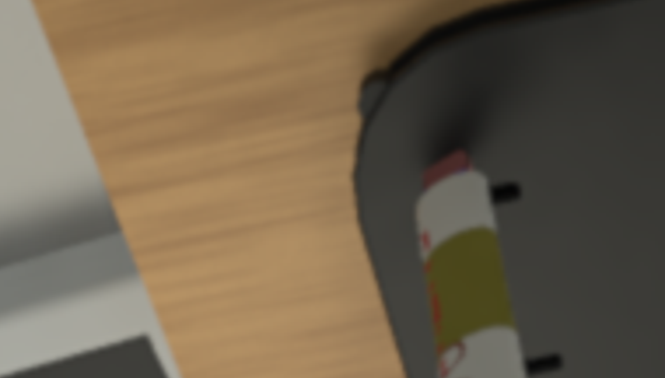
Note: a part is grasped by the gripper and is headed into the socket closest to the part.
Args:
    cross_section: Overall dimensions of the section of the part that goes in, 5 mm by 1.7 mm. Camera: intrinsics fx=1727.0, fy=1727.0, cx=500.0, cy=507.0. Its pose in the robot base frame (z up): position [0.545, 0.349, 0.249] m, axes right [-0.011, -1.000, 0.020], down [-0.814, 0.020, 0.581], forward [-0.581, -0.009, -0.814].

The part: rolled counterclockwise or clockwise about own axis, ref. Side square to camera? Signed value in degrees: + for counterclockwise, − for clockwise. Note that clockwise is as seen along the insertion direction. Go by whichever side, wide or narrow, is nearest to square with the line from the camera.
+24
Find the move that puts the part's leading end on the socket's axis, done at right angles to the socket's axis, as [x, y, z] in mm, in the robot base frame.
[-3.3, -4.6, 0.0]
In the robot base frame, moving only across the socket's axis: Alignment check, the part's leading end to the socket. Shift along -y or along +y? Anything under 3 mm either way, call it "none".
-y
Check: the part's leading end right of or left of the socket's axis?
Left
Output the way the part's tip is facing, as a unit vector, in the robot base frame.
[0.13, 0.09, -0.99]
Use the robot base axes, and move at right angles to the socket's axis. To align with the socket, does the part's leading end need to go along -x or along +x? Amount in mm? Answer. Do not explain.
3 mm -x
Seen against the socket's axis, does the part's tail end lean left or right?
Right
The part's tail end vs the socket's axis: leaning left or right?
Right
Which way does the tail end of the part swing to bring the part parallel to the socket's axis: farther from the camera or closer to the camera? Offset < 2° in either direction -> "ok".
Closer
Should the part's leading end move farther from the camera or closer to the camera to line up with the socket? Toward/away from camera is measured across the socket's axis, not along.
Farther
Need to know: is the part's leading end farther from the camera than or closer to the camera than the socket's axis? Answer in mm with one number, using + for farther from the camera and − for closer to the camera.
-3
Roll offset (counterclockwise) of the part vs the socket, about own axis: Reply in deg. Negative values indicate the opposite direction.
+19
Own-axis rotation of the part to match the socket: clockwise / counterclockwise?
Clockwise
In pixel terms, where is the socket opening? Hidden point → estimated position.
(494, 195)
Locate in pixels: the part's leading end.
(446, 167)
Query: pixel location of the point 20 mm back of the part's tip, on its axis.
(466, 289)
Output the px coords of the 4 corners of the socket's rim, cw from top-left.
(466, 192), (518, 180), (522, 198), (470, 209)
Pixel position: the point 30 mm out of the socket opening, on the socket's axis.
(500, 351)
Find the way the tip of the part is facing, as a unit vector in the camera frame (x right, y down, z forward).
[-0.11, -0.68, 0.73]
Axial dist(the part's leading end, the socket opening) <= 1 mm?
Yes
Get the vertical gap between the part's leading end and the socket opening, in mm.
1
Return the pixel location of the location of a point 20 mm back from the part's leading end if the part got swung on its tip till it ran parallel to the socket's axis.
(444, 264)
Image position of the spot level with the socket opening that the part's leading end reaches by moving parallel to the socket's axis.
(446, 164)
